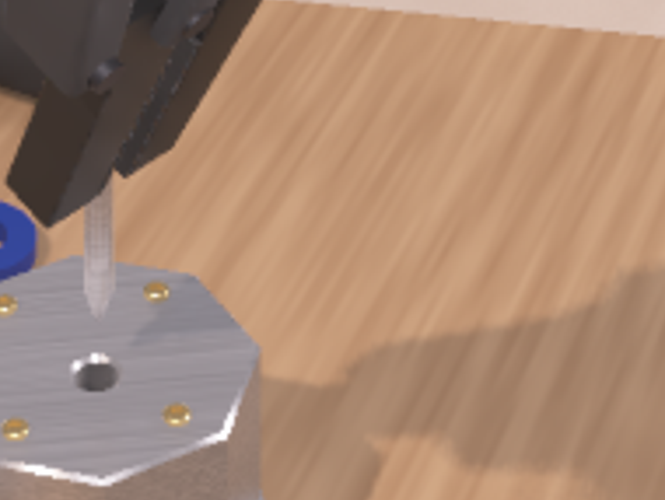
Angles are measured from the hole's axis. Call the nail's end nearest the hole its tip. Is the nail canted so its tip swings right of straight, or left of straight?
Left

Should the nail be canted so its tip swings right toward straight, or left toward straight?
Right

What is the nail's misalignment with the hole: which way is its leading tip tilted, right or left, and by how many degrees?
Left, 2.2 degrees
